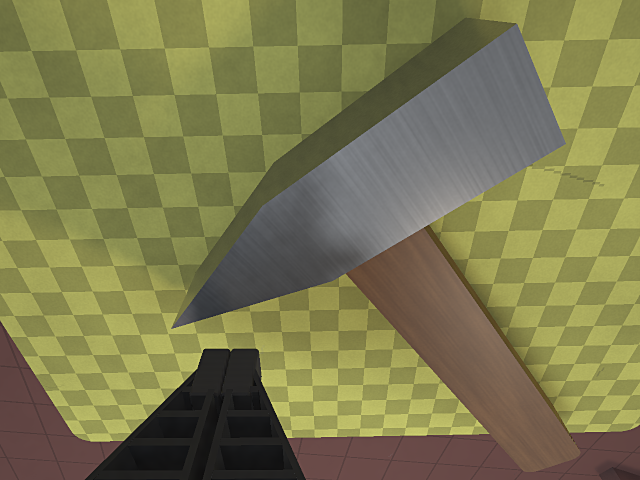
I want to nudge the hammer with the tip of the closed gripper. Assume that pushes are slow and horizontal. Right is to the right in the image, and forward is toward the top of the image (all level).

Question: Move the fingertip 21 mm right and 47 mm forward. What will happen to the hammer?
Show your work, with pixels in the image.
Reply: The push goes from (233, 363) to (291, 244).
In the image, it goes mostly up.
The center of mass is at (367, 202). Projected to the push's height, it's at (372, 219).
The push's line passes left of the center of mass.
Pushing up, left of the center of mass, turns it clockwise.
Answer: It slides, and turns clockwise by about 20° (seen from above).
